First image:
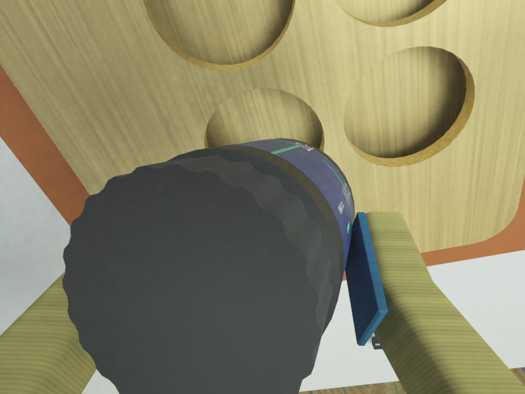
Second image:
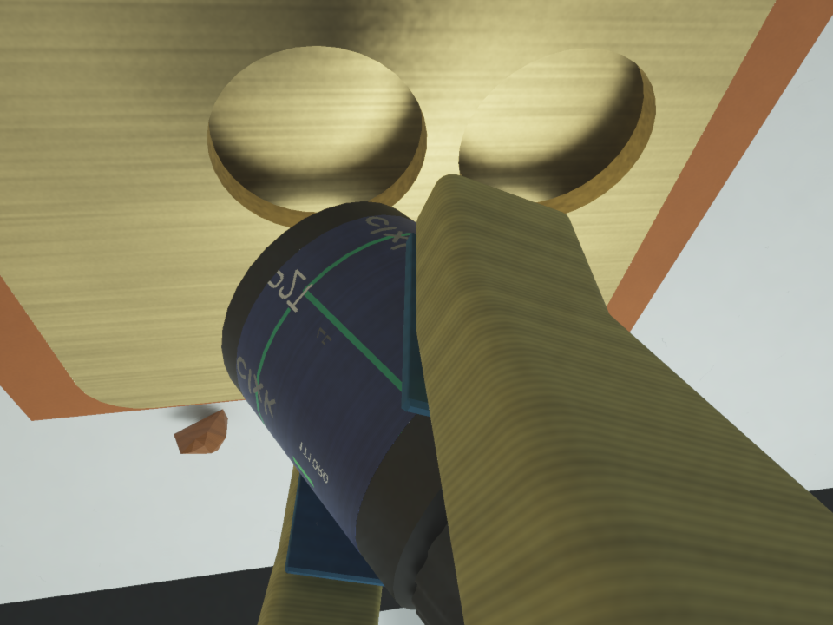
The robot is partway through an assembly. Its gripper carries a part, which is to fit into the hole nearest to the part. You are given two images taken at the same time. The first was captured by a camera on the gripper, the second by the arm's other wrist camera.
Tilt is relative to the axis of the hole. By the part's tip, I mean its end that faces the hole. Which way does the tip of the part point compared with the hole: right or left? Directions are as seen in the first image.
Right
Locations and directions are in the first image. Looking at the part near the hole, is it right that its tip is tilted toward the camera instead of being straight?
No
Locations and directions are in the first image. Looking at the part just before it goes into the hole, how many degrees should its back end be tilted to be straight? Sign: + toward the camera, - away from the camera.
-26°
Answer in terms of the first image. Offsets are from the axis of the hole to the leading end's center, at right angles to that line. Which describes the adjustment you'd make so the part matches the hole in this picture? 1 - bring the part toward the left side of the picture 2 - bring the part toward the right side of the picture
1
